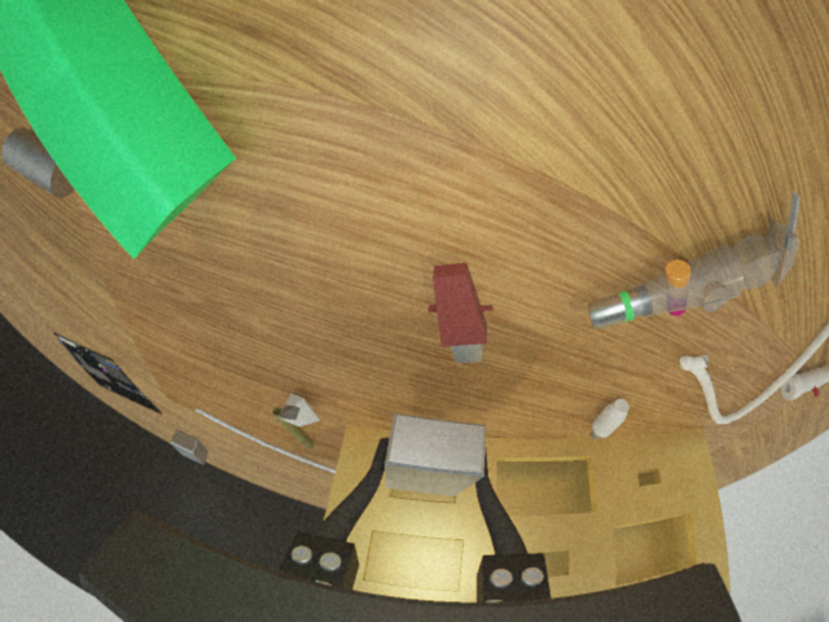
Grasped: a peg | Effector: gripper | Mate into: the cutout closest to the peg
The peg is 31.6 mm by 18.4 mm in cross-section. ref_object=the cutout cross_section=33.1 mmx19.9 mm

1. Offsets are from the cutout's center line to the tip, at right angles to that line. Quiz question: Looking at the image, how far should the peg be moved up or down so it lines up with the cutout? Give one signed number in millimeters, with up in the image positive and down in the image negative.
+2.2 mm

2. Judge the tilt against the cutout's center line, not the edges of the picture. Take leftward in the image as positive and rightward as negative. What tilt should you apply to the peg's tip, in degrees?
-6.9°

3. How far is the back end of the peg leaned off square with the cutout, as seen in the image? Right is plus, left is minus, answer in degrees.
6.9°

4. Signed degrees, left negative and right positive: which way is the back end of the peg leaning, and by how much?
+6.9°

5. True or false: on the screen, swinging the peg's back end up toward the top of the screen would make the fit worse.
False

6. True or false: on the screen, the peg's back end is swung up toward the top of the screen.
False

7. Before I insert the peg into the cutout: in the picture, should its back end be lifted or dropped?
Lifted
